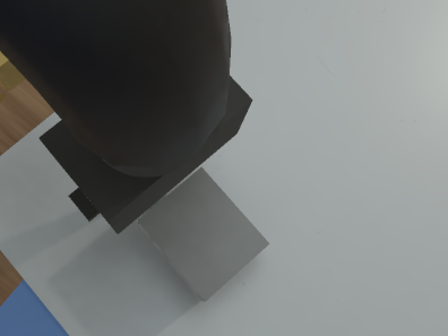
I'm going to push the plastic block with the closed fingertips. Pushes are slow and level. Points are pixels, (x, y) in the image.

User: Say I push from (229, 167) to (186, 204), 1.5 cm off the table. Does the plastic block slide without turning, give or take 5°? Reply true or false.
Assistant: false
